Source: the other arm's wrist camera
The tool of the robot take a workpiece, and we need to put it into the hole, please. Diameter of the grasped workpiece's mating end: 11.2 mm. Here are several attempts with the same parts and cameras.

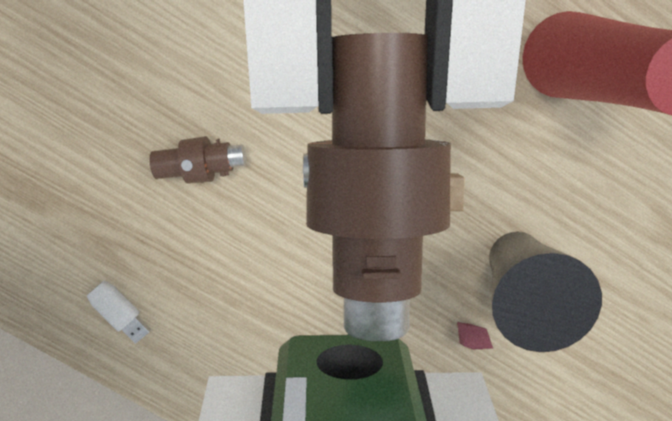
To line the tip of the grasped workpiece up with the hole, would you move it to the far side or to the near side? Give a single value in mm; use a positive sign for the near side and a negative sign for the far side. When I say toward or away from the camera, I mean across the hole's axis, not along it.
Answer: 0
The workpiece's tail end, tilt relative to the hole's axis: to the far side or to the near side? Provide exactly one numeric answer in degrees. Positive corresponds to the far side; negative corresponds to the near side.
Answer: 8.5
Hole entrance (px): (349, 361)
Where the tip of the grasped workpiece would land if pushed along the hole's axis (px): (375, 360)

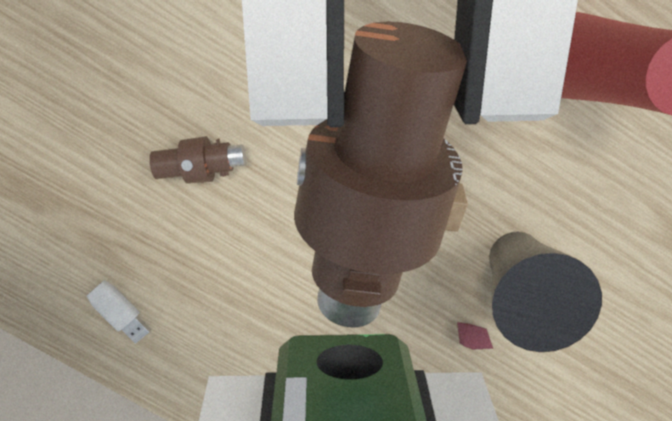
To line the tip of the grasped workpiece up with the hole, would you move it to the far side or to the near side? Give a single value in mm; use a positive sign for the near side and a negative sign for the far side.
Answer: 4
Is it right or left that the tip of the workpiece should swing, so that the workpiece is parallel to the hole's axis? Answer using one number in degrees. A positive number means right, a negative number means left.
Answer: 9.9
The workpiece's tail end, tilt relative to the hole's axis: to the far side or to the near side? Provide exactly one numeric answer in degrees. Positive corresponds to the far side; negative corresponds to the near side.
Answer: -18.4
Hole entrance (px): (349, 361)
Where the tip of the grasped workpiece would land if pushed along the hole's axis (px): (348, 349)

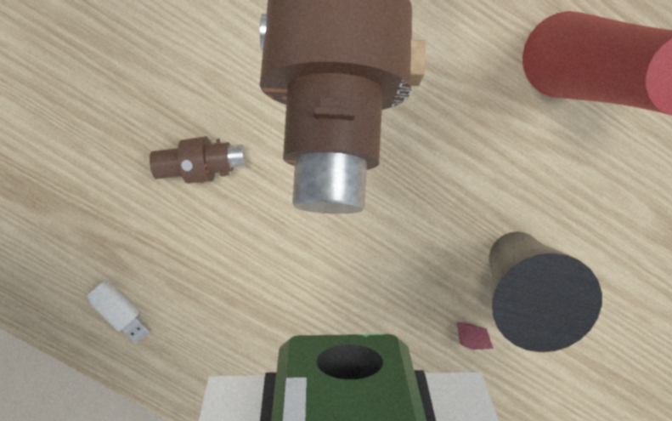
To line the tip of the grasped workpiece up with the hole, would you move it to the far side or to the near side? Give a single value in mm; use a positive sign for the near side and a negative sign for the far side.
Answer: -4
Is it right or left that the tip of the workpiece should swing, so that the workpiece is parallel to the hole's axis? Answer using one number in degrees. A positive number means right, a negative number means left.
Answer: 3.5
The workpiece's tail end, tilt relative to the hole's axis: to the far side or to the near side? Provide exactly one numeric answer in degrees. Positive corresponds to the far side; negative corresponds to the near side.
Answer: 27.9
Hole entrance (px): (349, 361)
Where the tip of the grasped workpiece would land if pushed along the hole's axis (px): (330, 372)

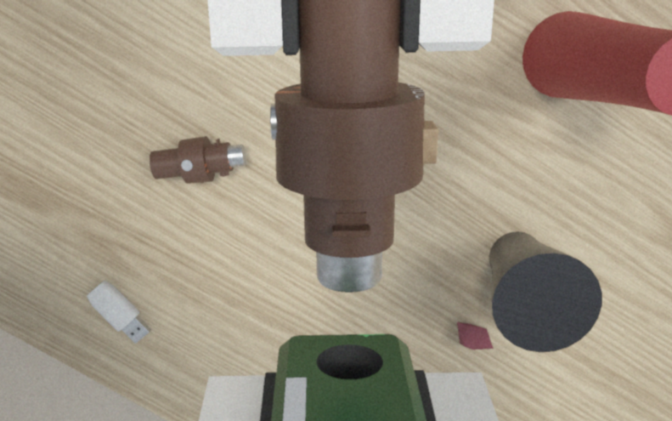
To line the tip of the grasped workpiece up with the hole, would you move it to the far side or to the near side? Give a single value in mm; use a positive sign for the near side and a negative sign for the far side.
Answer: 4
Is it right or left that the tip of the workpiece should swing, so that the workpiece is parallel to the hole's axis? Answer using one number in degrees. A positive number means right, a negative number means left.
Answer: 0.1
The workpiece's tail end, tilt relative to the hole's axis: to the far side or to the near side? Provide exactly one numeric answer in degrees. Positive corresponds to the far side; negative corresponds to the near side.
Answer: -2.3
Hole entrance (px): (349, 361)
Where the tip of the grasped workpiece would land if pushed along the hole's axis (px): (349, 349)

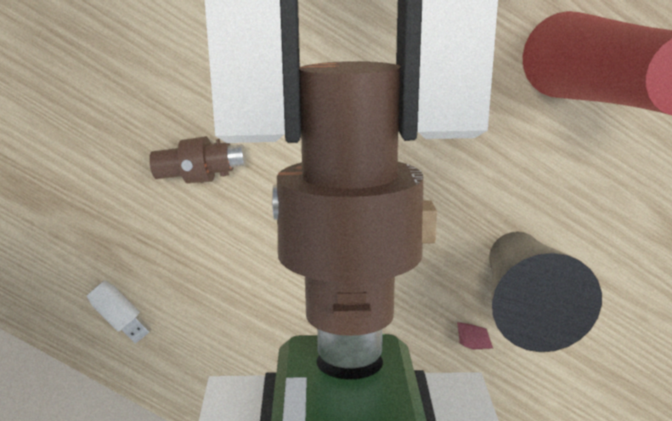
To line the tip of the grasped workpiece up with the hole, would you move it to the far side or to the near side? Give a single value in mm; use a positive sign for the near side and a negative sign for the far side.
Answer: 0
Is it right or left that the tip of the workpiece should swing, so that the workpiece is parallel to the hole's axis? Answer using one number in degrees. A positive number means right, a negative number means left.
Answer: 0.0
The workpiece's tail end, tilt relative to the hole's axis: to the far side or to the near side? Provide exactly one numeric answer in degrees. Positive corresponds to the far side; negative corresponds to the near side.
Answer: 0.0
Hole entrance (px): (349, 361)
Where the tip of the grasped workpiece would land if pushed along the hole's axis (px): (349, 361)

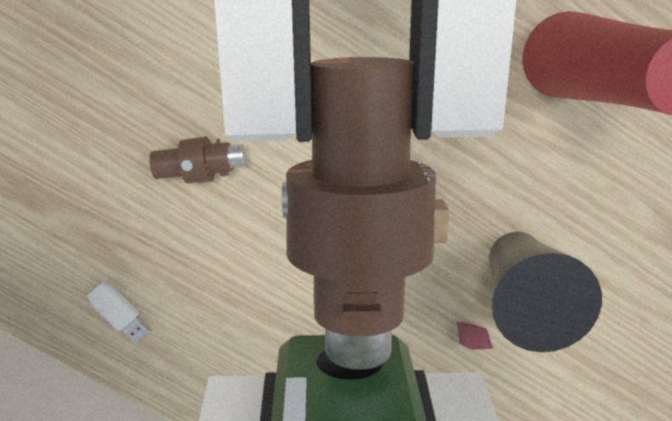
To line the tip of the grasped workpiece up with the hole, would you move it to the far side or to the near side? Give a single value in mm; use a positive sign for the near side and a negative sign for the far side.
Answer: -2
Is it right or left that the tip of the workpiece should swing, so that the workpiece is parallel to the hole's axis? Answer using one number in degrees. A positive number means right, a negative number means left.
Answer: 0.4
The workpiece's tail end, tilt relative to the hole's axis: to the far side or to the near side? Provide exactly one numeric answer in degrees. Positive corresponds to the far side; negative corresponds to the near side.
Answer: 0.0
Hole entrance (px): (349, 361)
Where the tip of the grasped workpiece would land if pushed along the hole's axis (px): (358, 366)

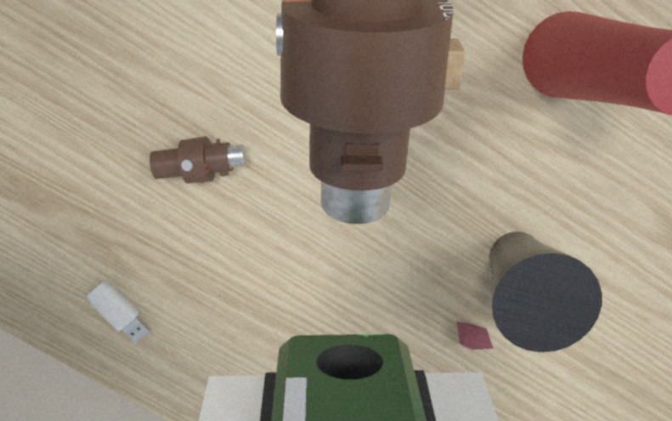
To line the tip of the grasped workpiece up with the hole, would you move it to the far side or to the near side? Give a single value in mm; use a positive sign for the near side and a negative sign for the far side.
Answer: 2
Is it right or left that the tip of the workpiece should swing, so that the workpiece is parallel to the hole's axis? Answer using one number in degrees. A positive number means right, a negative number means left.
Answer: 2.7
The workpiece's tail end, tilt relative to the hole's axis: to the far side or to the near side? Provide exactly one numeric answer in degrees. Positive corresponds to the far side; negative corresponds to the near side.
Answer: -14.0
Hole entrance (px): (349, 361)
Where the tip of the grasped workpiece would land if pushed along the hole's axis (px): (354, 356)
